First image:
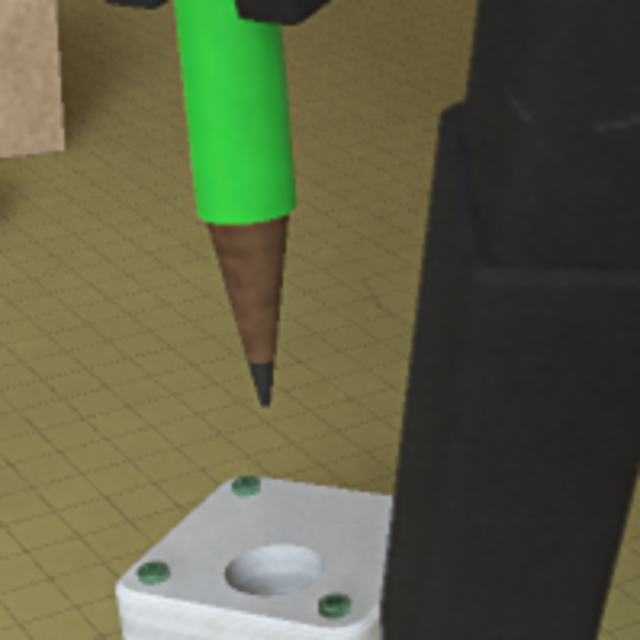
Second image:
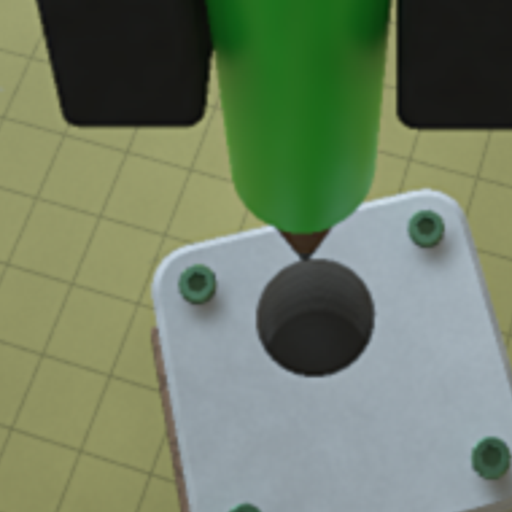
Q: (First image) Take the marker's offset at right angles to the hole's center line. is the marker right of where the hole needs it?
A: yes
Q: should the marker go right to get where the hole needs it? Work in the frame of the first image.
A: no
